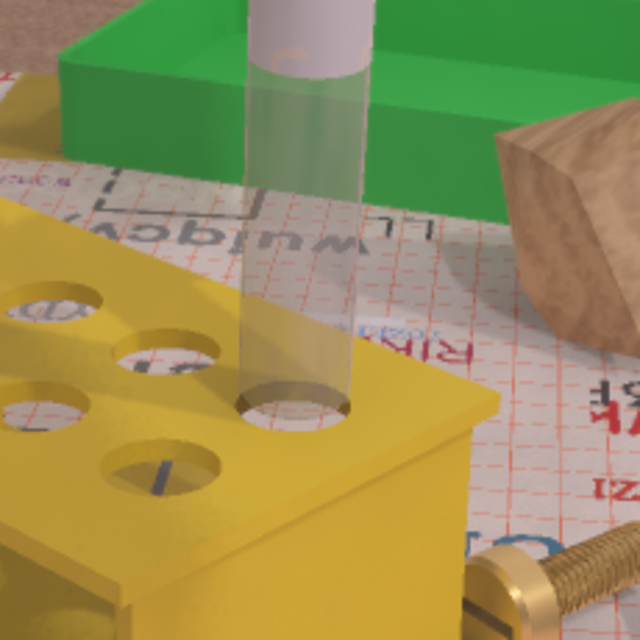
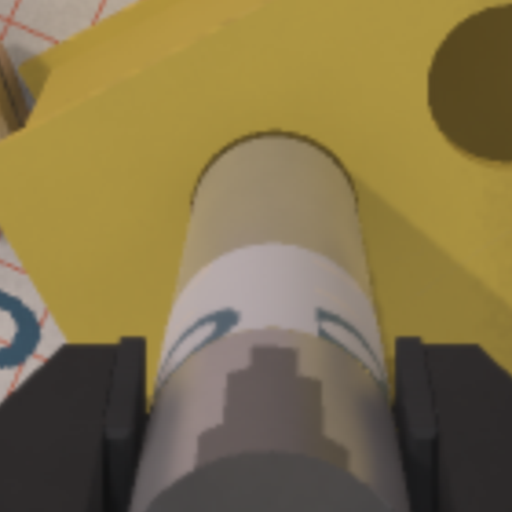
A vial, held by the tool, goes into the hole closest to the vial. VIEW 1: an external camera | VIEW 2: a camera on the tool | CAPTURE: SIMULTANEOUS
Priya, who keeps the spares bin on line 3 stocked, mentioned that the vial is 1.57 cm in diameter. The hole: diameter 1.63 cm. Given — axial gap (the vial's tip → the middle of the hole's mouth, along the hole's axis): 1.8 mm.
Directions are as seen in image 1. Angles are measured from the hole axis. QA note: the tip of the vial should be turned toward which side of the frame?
Right

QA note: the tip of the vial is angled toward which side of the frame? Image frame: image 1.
Left

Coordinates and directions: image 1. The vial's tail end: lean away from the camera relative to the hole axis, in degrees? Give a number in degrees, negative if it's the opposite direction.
-4

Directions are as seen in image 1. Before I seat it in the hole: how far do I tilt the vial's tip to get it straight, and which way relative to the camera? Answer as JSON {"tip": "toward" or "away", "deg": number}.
{"tip": "toward", "deg": 4}

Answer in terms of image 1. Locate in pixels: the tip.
(293, 394)

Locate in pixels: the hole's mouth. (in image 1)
(293, 405)

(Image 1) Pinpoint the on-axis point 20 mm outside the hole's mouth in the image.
(295, 274)

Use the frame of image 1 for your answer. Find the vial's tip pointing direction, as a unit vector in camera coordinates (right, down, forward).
[-0.06, 0.84, 0.54]

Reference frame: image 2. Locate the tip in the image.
(274, 216)

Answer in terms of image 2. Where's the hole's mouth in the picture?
(274, 212)

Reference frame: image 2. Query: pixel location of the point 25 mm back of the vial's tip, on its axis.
(273, 274)

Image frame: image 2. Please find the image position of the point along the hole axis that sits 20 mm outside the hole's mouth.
(274, 274)

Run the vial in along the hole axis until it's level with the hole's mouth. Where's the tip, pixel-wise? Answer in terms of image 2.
(274, 211)

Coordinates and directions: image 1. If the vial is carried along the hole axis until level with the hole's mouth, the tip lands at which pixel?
(293, 405)

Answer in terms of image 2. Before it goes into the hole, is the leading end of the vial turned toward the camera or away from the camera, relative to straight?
away

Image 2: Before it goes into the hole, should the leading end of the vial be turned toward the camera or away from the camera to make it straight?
toward
